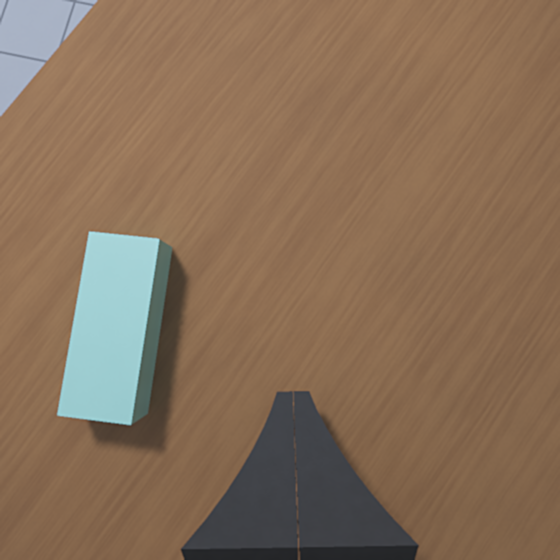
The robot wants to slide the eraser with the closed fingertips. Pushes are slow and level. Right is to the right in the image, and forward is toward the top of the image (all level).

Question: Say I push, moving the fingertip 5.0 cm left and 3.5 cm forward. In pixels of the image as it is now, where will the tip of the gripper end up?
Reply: (137, 283)

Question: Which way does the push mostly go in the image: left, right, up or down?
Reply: left

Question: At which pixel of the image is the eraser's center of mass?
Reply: (119, 324)

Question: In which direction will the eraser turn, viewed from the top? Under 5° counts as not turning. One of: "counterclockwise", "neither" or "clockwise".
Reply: counterclockwise
